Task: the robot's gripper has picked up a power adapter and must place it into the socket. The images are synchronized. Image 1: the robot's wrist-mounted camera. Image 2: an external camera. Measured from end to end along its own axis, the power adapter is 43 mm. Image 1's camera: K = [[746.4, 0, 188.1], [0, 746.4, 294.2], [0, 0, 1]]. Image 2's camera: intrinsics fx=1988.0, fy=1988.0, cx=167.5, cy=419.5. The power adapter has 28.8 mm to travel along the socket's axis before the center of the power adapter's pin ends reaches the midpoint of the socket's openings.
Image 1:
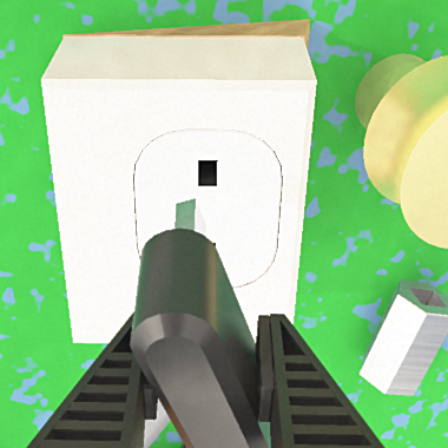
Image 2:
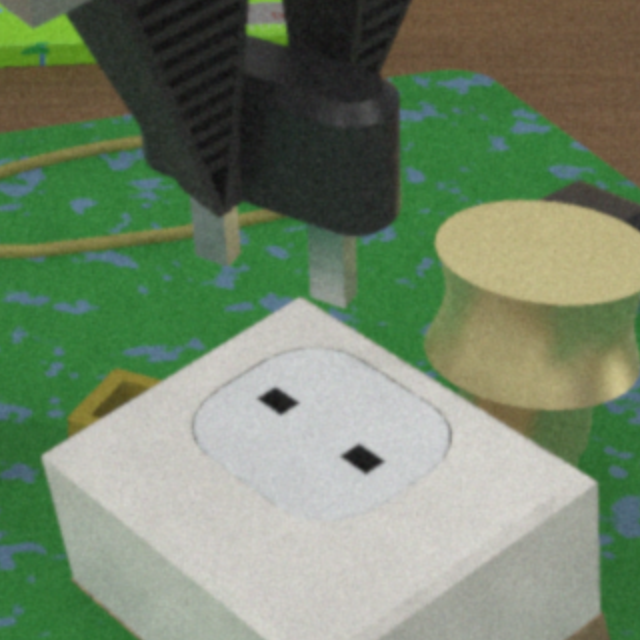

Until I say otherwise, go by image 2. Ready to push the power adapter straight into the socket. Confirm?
Not yet. Tilt the power adapter's tail end 4 degrees to the left and 5 degrees away from the viewer, pivoting on its tip. Twist it 19 degrees clockwise, as seen from its tail end. Shift the power adapter 3.7 mm to the right and 6.1 mm toward the viewer. Then guide it straight in.
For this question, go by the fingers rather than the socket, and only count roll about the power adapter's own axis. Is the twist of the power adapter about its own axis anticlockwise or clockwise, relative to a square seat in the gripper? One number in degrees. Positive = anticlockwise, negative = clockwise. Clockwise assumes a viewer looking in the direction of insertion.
+19
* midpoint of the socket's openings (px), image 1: (207, 214)
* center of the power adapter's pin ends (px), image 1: (209, 254)
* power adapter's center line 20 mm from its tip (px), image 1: (208, 322)
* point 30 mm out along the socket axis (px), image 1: (205, 286)
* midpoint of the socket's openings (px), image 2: (319, 429)
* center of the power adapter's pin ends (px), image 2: (275, 276)
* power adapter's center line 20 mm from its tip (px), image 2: (269, 180)
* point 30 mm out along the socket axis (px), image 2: (300, 289)
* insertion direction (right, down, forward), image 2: [0.15, 0.75, 0.64]
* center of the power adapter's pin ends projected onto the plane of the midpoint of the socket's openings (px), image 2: (295, 409)
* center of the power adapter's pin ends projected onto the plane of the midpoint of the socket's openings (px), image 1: (210, 188)
